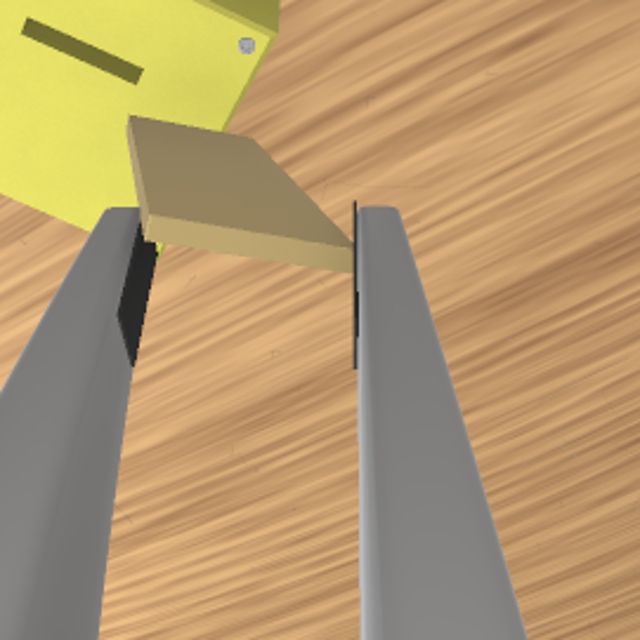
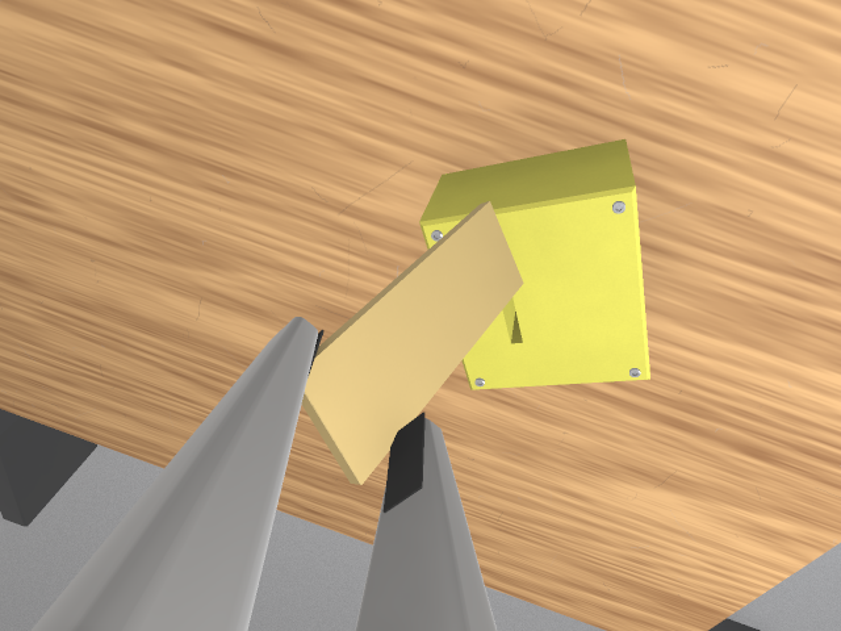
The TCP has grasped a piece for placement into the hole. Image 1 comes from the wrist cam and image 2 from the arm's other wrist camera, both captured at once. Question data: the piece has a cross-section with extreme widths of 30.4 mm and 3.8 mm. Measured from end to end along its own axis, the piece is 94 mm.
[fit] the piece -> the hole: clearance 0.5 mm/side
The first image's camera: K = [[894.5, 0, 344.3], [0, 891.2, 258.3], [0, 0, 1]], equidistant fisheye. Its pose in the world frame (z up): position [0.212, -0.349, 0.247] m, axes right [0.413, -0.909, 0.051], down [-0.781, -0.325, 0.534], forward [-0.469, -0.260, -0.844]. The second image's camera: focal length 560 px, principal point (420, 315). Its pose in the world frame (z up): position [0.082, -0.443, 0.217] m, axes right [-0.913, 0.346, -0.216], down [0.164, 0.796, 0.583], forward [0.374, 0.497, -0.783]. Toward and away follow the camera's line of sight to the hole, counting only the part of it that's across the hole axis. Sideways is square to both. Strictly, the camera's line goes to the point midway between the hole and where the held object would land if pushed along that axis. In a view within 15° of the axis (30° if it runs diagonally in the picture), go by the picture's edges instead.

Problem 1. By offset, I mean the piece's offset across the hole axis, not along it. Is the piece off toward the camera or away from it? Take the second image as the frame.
toward

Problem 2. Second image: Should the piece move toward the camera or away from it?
away

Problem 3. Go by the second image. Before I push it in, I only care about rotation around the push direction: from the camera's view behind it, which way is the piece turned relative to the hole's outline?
Counterclockwise

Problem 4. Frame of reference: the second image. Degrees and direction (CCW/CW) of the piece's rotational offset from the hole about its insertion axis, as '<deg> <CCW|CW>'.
12 CCW

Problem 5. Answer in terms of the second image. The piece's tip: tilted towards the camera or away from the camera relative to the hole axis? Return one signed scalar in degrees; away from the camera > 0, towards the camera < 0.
-2

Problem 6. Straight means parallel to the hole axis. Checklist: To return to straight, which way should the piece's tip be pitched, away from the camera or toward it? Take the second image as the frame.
The tip should be pitched 2° away from the camera.

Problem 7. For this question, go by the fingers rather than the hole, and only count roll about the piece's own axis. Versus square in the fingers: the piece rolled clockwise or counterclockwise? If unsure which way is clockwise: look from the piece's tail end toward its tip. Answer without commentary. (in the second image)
clockwise

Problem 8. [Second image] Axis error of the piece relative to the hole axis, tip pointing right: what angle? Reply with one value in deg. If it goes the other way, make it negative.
18

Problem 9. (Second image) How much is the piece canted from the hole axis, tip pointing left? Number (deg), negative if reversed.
-18

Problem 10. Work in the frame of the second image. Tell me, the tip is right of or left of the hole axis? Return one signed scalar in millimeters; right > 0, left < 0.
-6

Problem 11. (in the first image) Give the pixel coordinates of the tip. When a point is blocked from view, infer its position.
(189, 133)

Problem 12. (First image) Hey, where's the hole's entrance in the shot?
(81, 51)

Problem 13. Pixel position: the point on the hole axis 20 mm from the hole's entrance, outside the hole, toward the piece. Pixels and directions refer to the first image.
(62, 80)

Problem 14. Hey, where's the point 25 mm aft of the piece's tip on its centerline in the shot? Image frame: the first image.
(200, 153)

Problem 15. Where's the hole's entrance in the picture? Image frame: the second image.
(509, 310)

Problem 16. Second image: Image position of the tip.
(502, 244)

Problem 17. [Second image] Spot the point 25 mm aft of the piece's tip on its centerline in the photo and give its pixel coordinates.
(468, 280)

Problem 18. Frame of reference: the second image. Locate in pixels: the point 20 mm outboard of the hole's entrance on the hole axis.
(503, 343)

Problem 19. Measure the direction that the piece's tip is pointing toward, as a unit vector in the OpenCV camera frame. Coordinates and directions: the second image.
[0.52, -0.53, 0.68]

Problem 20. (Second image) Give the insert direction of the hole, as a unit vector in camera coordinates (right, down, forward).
[0.22, -0.58, 0.78]

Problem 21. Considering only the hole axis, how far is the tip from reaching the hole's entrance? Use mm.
8 mm

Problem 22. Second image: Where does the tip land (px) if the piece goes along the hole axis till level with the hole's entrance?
(505, 233)

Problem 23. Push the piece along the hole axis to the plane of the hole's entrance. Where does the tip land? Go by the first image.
(192, 120)

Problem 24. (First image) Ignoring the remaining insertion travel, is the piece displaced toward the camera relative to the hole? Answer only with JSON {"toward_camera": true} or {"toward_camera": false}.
{"toward_camera": false}
